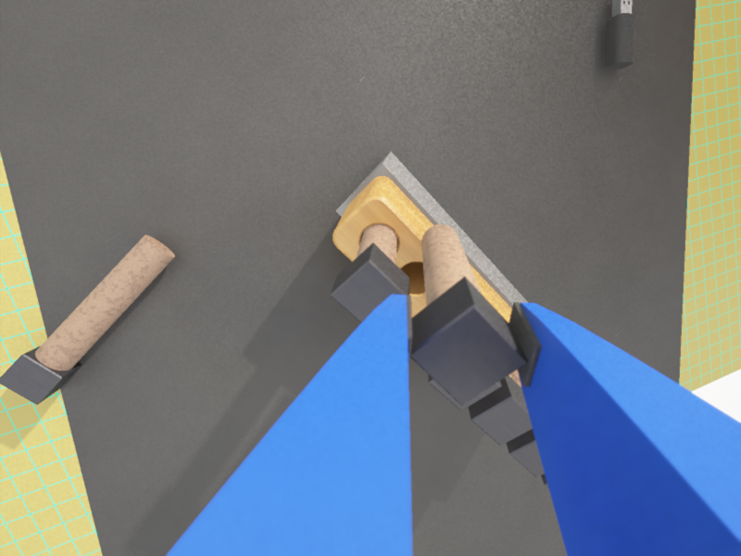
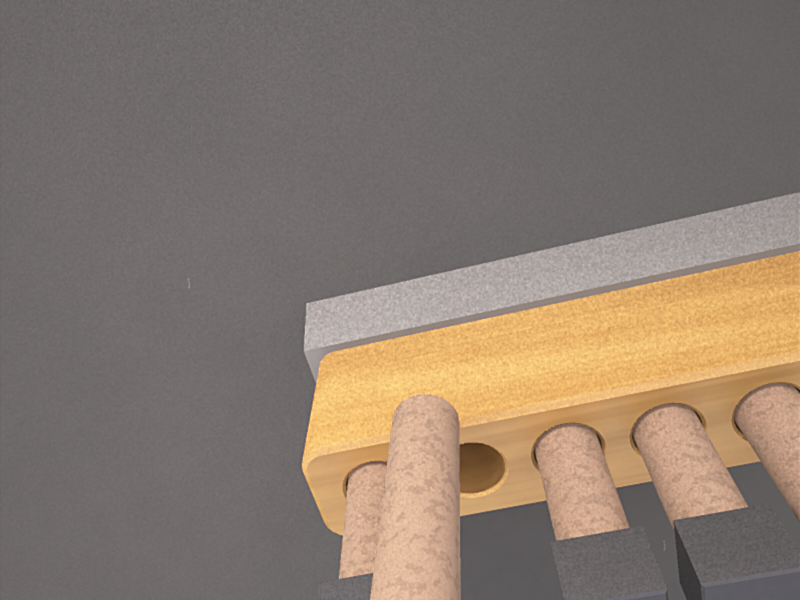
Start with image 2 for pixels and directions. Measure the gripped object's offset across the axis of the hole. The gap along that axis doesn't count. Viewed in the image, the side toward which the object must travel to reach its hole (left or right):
Right
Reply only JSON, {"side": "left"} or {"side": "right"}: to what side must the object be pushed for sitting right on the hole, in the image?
{"side": "right"}
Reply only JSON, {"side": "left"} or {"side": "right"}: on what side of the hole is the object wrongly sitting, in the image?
{"side": "left"}
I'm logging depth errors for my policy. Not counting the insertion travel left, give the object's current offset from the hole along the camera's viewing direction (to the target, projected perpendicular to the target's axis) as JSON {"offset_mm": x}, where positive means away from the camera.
{"offset_mm": -18.3}
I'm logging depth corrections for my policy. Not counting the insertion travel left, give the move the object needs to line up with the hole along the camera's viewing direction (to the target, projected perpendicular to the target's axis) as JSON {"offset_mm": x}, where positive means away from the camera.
{"offset_mm": 18.3}
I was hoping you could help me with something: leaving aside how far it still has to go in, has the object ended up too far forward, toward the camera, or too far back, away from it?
forward
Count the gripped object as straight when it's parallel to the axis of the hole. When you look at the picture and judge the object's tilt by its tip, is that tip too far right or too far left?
The tip is too far right.
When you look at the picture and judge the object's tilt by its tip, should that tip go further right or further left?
The tip should go further left.
